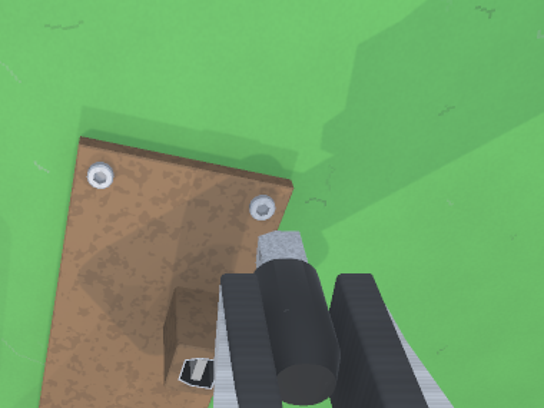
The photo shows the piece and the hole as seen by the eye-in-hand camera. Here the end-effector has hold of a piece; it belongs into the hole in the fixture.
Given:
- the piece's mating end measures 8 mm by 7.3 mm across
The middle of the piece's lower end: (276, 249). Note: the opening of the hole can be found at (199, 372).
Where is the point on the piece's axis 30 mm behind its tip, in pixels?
(296, 347)

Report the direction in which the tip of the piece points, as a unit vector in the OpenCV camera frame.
[0.05, -0.58, 0.81]

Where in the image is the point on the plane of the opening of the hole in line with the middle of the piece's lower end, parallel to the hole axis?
(274, 242)

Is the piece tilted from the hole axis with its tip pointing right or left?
Right

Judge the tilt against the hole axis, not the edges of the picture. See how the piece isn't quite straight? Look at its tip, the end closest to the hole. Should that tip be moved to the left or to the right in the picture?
Left

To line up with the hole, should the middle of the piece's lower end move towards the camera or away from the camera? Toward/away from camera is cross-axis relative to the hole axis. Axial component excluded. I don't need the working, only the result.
Away

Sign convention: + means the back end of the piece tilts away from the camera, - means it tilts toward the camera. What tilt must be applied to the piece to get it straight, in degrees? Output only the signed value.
+4.6

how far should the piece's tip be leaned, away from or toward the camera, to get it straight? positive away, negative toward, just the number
-4.6°

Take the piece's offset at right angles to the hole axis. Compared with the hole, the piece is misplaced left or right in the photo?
Right

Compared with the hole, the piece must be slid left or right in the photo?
Left

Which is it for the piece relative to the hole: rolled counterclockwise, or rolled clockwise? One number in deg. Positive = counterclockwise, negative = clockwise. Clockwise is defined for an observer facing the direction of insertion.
12.5
